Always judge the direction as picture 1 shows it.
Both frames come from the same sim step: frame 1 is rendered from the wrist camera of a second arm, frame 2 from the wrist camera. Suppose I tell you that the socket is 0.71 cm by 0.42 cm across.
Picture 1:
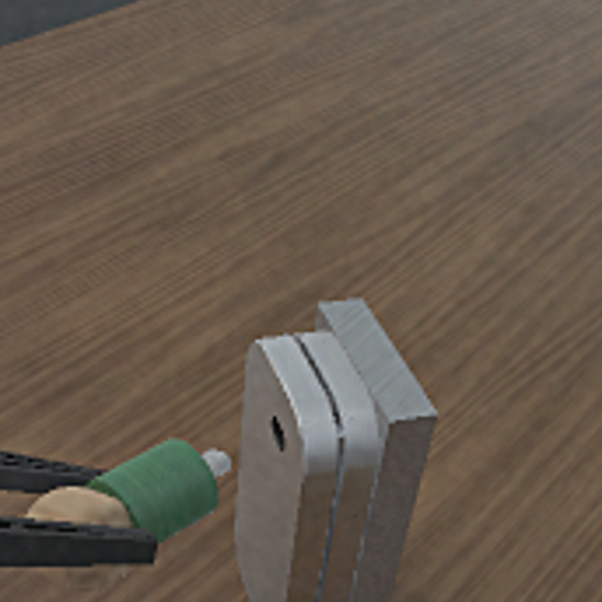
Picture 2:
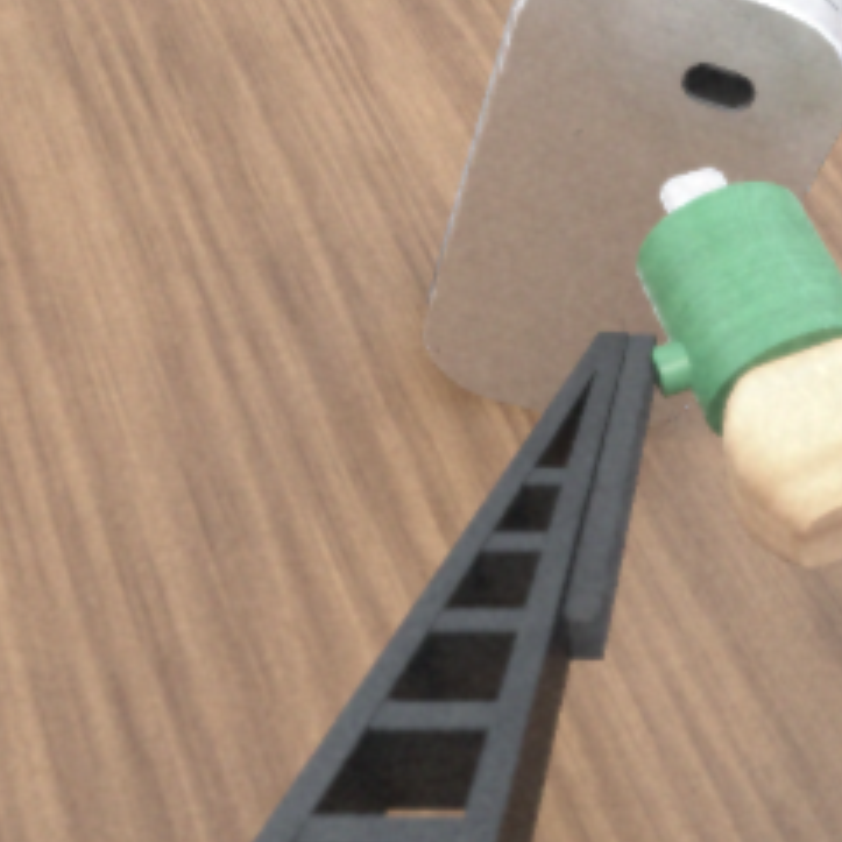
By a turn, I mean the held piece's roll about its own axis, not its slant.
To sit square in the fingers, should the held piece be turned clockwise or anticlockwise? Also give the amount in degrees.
Anticlockwise, 2°
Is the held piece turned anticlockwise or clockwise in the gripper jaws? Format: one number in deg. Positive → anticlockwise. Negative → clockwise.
-2
